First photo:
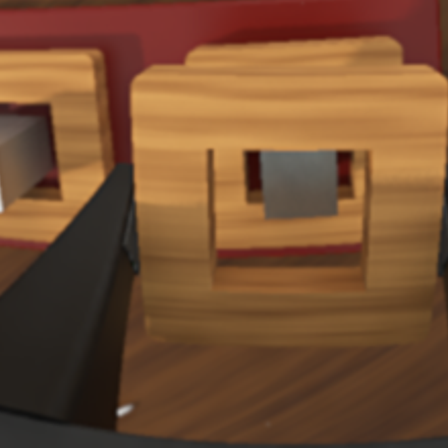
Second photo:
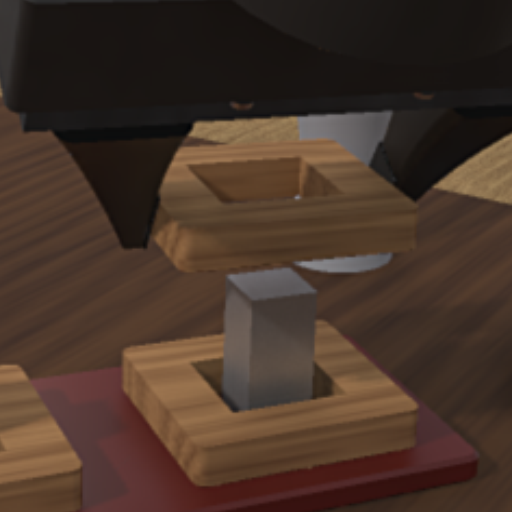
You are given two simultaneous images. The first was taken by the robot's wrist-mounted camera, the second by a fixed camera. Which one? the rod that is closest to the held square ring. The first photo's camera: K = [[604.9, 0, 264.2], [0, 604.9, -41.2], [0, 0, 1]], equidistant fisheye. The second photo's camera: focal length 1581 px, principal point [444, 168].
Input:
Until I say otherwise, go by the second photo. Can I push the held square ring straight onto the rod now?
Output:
No. Roll the held square ring 3 degrees counterclockwise, as seen from its back end. Then push it straight on.
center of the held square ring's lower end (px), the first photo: [289, 204]
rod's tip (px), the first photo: [299, 184]
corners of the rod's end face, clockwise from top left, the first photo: [260, 151], [335, 147], [337, 215], [264, 219]
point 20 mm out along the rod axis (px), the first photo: [301, 228]
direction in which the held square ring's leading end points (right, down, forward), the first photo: [0.04, 0.01, 1.00]
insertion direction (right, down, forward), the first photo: [0.04, 0.01, 1.00]
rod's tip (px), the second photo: [271, 283]
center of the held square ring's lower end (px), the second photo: [262, 220]
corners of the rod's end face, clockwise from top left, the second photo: [226, 275], [289, 267], [317, 291], [252, 300]
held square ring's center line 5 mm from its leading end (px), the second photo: [263, 196]
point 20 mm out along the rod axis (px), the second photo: [275, 189]
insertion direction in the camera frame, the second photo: [-0.07, 0.95, 0.30]
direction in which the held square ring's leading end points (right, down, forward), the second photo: [-0.07, 0.95, 0.30]
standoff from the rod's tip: 13.2 mm
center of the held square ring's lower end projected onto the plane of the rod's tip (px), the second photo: [259, 281]
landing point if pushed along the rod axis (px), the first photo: [289, 177]
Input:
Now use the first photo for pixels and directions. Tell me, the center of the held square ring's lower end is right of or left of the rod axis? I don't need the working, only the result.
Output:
left
